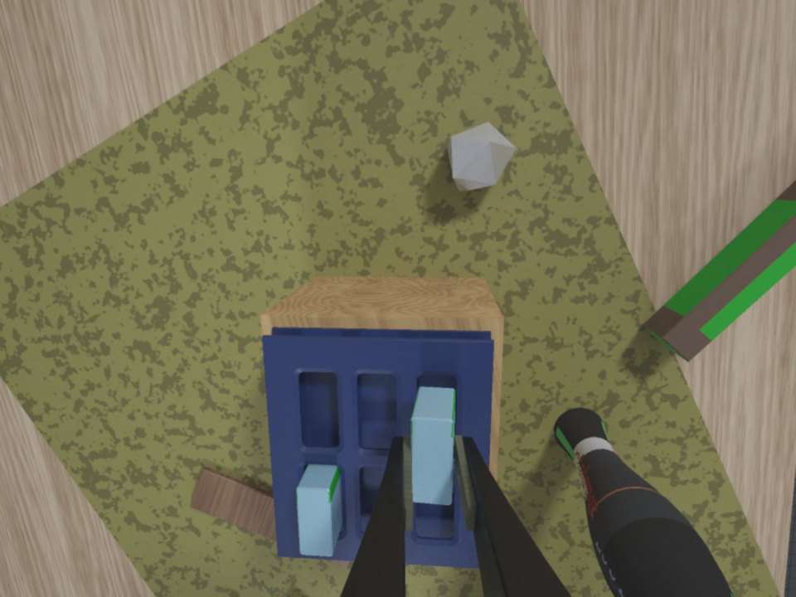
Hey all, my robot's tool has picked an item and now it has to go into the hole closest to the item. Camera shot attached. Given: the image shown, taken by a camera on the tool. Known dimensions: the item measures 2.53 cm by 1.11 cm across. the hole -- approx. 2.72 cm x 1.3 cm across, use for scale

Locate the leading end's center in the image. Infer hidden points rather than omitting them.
(436, 425)
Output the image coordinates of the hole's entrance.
(436, 415)
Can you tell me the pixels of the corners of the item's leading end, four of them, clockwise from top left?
(419, 387), (453, 389), (452, 462), (419, 460)
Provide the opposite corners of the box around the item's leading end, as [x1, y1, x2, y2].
[419, 387, 453, 462]
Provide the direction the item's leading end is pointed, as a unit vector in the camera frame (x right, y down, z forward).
[0.14, -0.22, 0.96]
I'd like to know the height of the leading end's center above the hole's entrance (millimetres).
9 mm
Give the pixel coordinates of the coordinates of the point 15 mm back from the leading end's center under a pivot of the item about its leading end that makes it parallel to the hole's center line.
(435, 451)
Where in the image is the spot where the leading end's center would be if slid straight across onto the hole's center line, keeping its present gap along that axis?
(436, 429)
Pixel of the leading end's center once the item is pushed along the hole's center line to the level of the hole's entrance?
(436, 412)
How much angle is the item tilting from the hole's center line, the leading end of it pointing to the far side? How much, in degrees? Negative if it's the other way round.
0
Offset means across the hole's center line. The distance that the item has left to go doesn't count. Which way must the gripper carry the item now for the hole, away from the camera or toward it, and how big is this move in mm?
Away from the camera, 1 mm.
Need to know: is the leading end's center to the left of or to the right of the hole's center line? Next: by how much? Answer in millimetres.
0 mm
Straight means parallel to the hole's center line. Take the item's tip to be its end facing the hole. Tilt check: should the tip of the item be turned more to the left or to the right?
left
